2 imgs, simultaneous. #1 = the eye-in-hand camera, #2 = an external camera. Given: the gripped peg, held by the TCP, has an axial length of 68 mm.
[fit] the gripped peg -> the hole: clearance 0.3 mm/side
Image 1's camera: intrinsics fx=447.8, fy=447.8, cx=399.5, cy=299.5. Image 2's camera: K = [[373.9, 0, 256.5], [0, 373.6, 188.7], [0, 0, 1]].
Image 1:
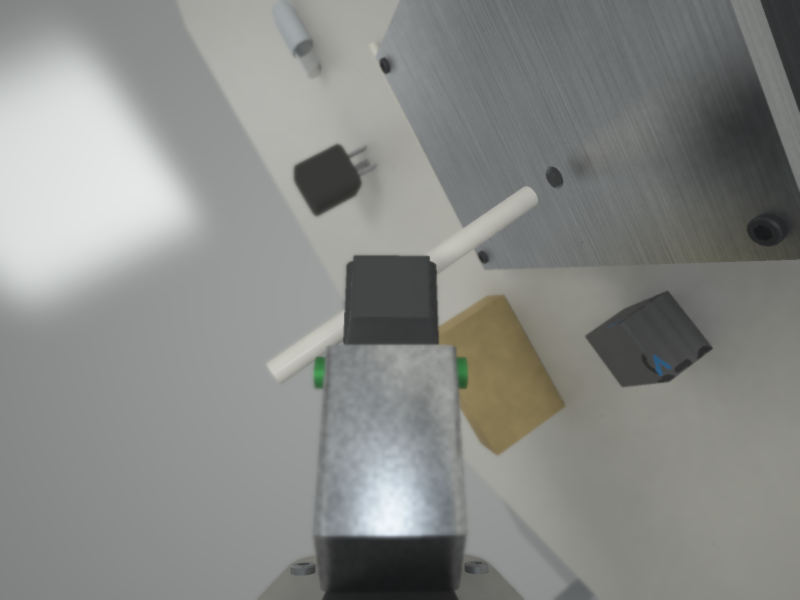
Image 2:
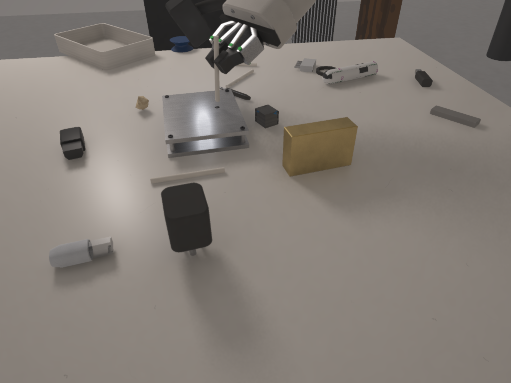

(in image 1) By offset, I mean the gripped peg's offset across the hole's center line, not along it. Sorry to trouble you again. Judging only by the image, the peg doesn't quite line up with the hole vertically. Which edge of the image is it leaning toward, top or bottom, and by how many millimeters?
Bottom, 0.8 mm
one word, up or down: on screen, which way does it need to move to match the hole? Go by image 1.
up
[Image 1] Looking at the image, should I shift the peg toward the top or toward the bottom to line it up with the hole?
Shift it toward the top of the image.
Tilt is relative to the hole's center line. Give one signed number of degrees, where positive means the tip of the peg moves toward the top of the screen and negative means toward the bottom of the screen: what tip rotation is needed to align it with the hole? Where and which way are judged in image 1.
-4
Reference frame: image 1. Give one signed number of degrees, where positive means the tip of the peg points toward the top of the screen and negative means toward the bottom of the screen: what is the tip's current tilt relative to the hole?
4
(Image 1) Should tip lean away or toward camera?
toward
